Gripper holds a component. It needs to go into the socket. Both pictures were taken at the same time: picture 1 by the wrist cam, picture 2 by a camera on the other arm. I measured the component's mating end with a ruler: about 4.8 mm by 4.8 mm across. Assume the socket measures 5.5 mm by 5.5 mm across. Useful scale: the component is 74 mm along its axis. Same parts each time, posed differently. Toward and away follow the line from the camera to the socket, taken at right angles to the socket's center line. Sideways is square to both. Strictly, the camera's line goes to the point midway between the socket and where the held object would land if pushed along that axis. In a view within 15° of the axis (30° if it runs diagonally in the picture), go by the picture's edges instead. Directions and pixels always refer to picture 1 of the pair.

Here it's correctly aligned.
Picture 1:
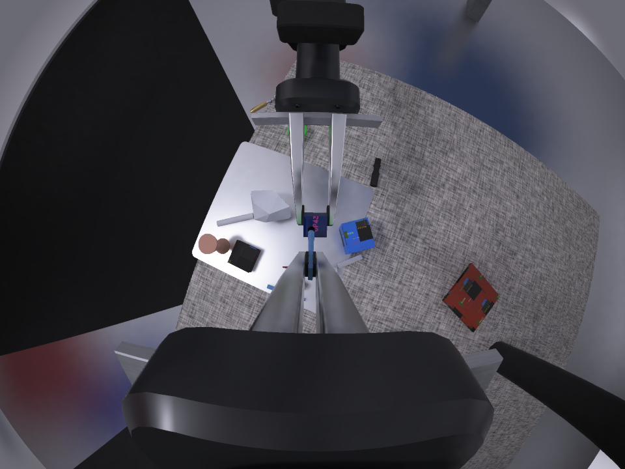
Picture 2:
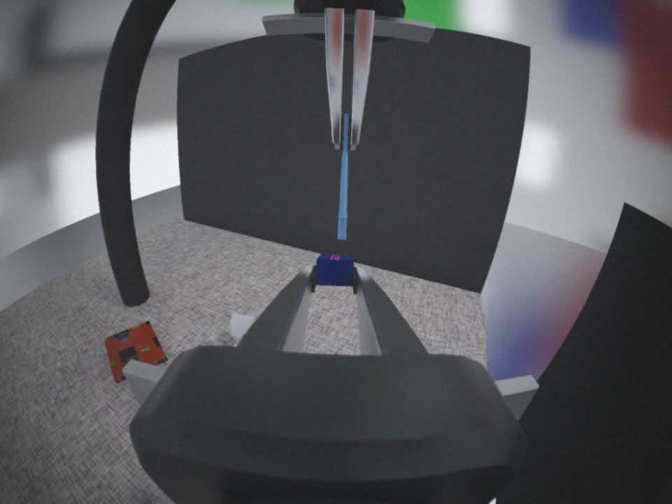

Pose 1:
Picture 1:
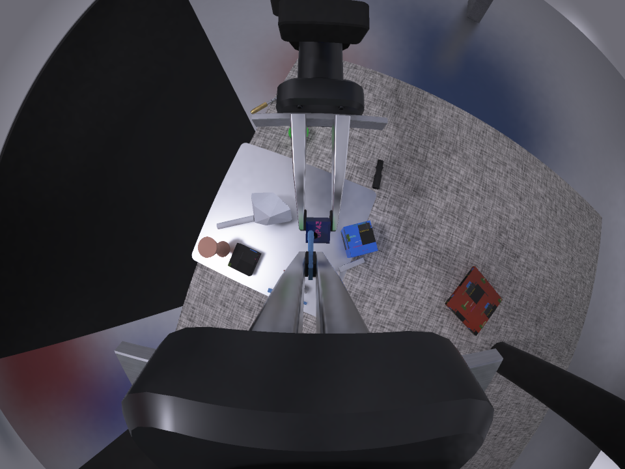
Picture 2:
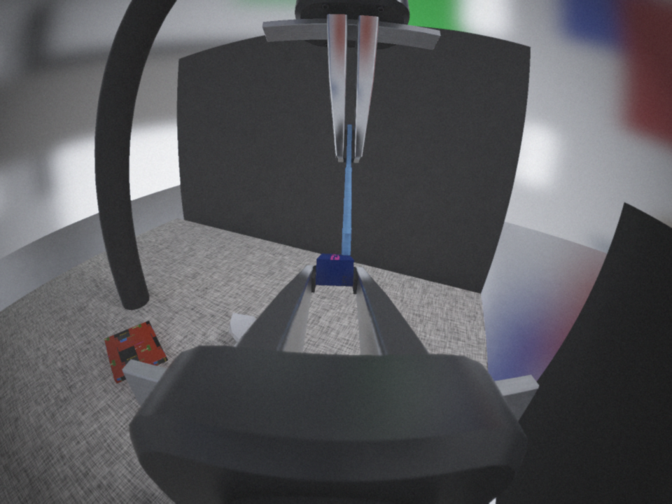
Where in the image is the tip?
(310, 233)
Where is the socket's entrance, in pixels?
(313, 235)
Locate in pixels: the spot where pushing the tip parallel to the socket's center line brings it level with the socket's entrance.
(310, 233)
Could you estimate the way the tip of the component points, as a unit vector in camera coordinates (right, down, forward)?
[0.00, -0.32, 0.95]

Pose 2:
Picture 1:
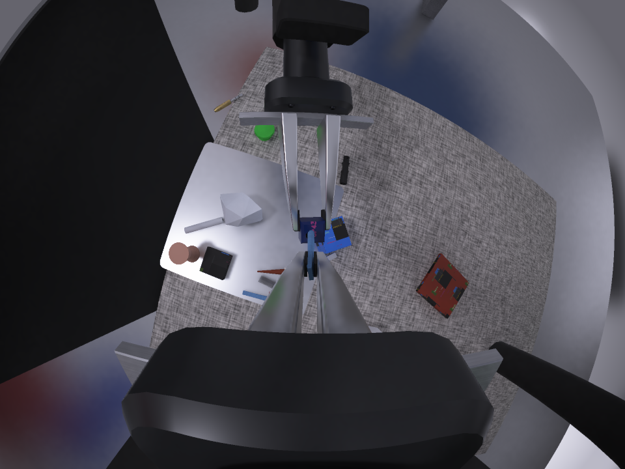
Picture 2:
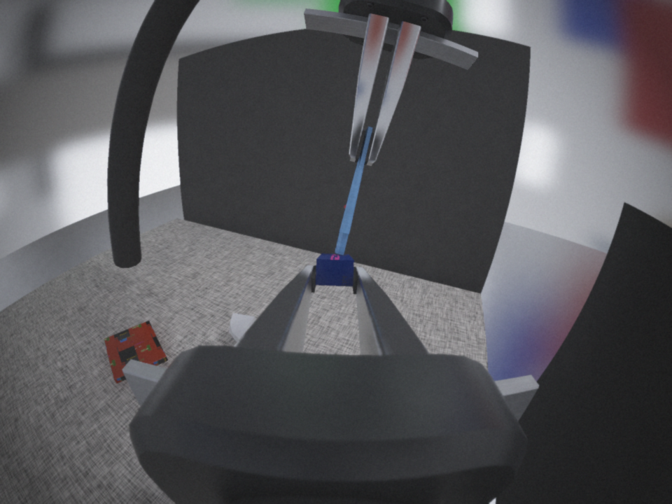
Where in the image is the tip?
(311, 232)
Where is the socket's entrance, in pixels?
(309, 235)
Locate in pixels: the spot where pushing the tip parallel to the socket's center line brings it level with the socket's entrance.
(311, 232)
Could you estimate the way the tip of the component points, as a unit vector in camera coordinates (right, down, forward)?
[0.01, -0.32, 0.95]
